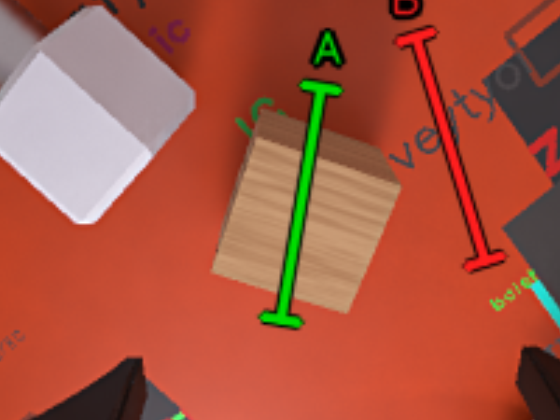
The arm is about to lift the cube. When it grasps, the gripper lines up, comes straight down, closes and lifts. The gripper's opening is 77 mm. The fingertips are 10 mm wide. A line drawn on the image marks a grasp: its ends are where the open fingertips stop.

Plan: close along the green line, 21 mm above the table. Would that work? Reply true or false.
true
